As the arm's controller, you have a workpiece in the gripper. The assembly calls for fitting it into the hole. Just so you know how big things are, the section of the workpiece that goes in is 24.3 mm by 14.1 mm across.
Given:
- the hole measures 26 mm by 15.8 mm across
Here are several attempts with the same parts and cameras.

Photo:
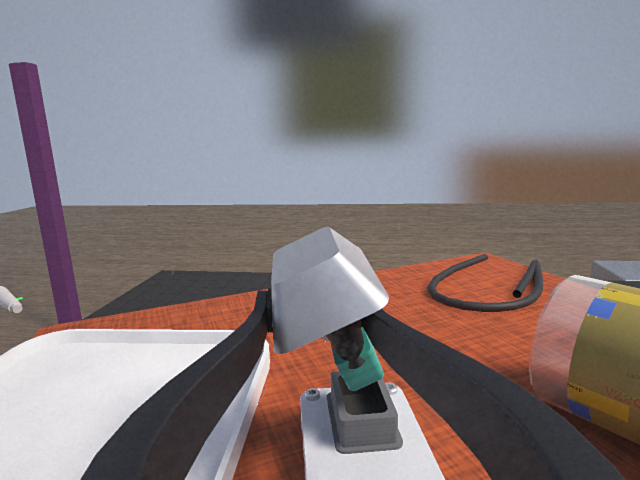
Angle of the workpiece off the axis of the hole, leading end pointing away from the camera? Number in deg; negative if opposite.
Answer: 7.0
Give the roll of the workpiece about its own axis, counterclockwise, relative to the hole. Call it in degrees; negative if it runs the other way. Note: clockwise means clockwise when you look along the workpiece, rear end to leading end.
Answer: -1.0

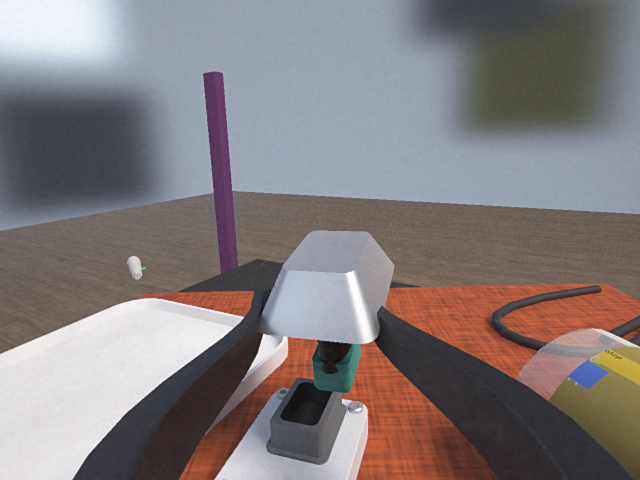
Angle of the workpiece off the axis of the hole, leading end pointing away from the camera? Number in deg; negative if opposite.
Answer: 7.4
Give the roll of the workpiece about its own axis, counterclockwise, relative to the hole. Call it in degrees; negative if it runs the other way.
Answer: 1.7

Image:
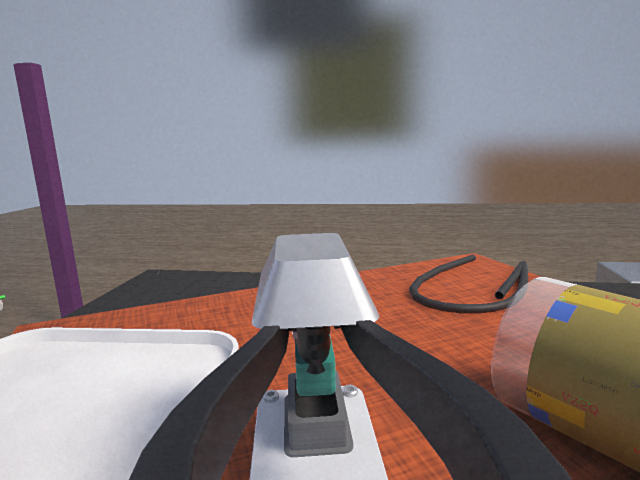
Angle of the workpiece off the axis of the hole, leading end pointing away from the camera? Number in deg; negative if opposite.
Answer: 0.0
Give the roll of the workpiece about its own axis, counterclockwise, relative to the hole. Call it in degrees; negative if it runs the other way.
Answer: 0.0

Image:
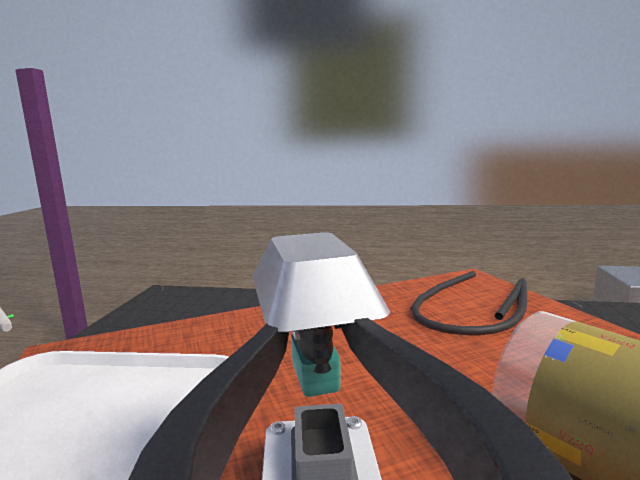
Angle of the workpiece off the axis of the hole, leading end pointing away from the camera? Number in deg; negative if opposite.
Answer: 0.0
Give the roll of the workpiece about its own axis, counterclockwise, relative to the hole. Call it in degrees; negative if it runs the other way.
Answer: 9.9

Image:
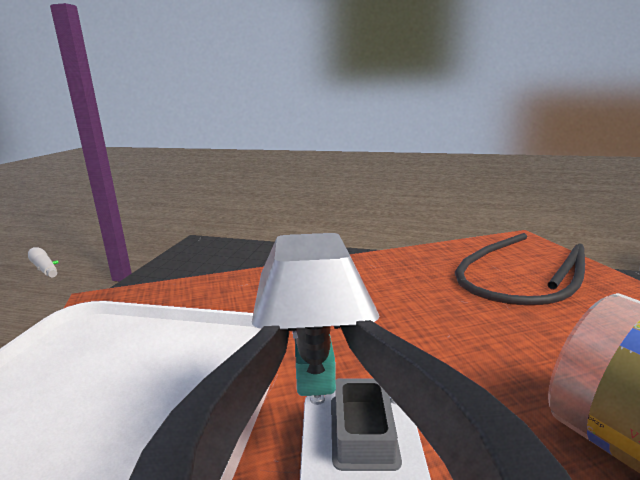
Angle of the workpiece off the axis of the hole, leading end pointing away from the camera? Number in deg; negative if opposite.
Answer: -7.5
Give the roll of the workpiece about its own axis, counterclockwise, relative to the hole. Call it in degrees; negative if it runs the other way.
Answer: 5.1

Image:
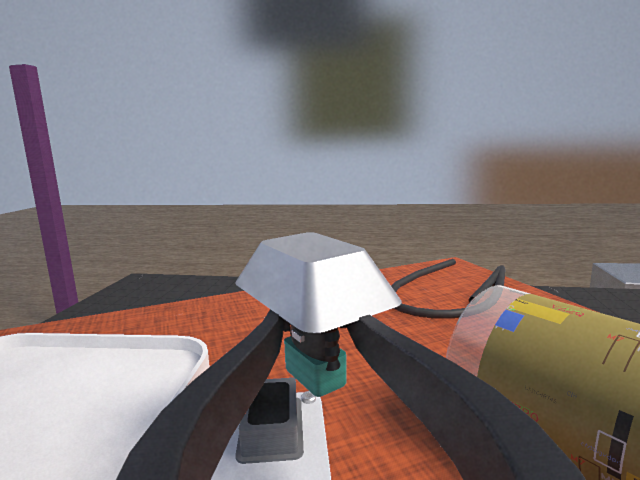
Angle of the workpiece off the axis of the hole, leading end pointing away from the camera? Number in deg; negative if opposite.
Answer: 0.0
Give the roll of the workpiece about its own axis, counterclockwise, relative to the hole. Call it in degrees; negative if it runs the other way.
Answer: 29.9

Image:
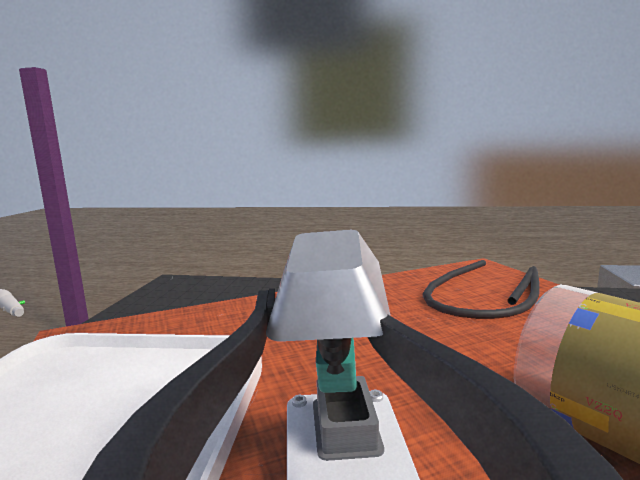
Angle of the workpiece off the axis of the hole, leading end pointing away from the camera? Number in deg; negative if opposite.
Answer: 7.3
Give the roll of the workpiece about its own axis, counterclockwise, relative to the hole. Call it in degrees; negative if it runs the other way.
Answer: -7.4

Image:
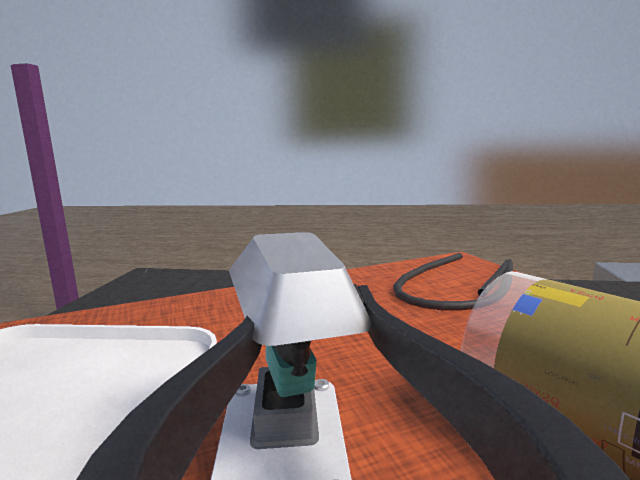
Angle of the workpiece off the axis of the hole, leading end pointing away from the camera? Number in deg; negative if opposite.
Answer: 6.7
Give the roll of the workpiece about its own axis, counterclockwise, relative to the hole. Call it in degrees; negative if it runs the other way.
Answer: 15.7
